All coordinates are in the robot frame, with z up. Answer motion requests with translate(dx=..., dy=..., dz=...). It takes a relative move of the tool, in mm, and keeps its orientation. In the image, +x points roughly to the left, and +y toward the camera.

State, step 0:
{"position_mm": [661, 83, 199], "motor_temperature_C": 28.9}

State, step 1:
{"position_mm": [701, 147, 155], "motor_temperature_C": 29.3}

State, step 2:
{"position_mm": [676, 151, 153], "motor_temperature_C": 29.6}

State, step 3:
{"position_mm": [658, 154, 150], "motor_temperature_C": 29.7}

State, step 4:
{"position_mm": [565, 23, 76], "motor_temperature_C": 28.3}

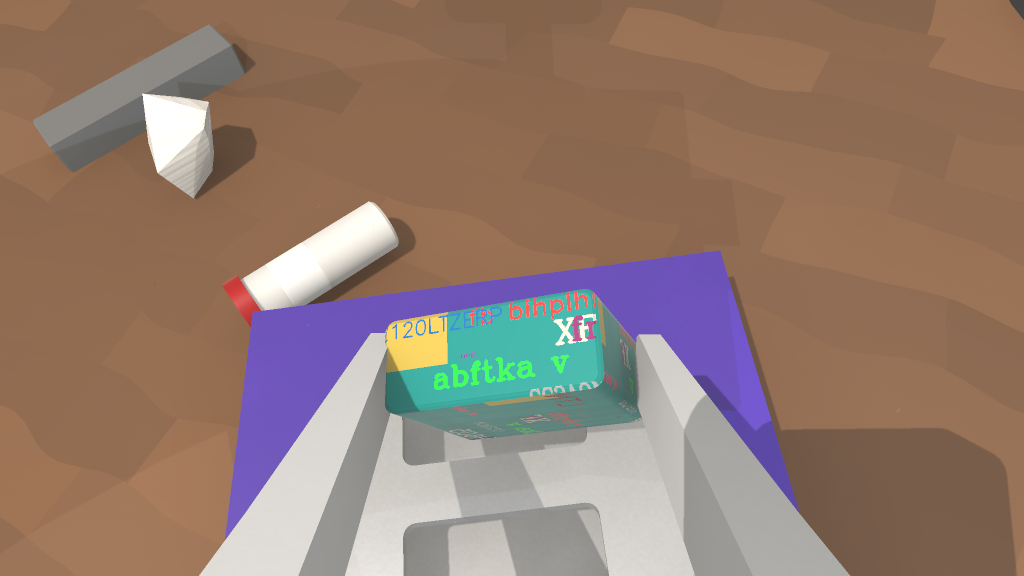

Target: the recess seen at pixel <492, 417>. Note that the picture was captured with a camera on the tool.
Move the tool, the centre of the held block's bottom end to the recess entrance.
translate(dx=14, dy=1, dz=-9)
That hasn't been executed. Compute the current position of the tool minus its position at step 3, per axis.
[-93, -131, -74]
